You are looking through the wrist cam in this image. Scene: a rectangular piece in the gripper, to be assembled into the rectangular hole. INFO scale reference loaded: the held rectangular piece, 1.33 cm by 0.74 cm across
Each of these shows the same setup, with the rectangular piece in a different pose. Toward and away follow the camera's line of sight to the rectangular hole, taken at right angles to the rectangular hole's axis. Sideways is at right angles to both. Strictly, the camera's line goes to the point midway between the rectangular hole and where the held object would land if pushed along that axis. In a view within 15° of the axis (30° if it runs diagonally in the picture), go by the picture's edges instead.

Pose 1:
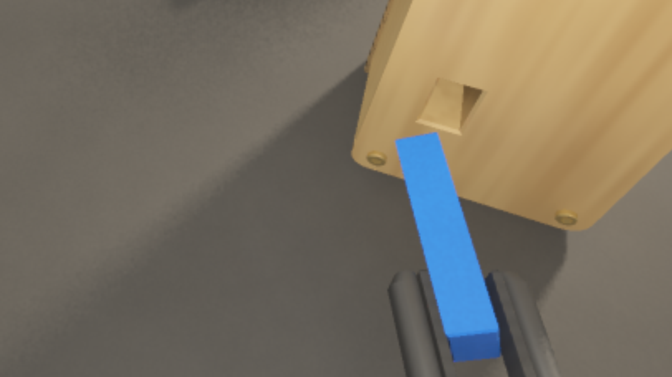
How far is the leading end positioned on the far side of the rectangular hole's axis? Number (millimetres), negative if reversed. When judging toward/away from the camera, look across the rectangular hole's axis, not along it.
-1.5

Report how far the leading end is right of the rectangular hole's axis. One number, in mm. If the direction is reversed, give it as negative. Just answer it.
-4.4

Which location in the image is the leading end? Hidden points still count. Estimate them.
(419, 153)

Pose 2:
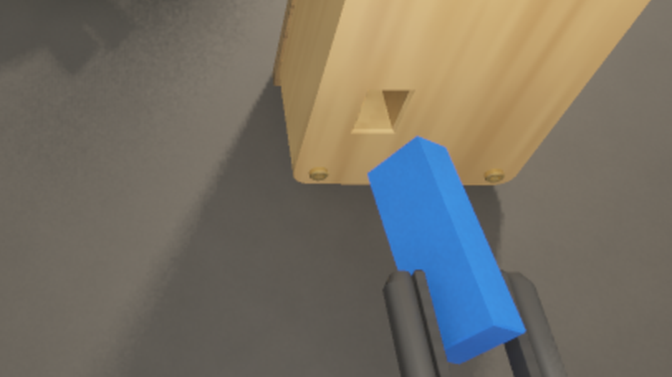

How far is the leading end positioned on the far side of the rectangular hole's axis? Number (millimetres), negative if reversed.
-1.2

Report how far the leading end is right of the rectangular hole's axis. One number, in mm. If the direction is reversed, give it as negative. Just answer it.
2.0

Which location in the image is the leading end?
(405, 159)

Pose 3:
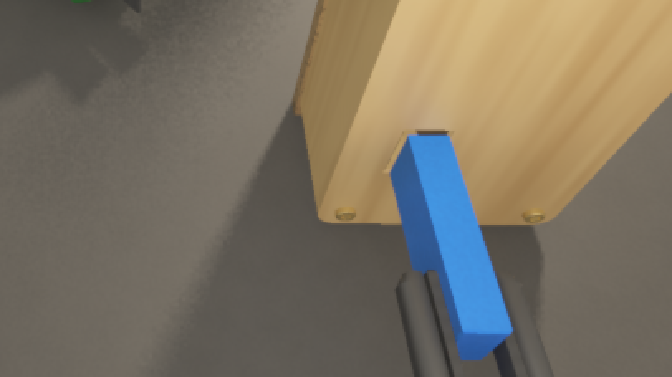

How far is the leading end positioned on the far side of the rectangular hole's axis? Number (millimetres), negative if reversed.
0.0

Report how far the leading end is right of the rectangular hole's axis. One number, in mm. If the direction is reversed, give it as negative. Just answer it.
0.0

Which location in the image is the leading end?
(417, 153)
